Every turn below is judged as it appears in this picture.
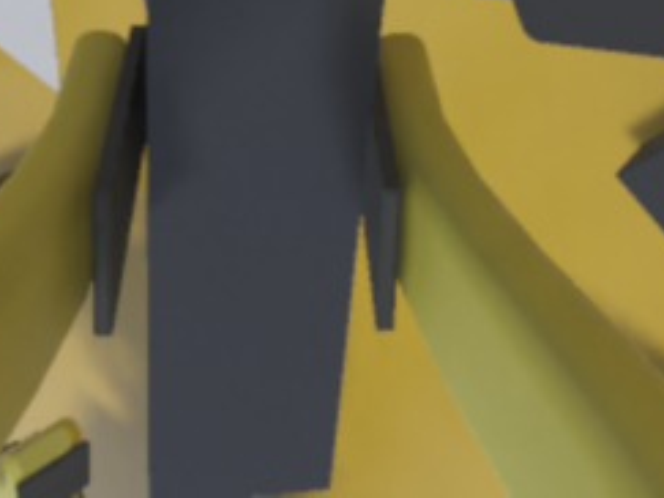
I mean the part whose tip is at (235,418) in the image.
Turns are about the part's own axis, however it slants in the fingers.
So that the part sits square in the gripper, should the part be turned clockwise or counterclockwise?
Clockwise
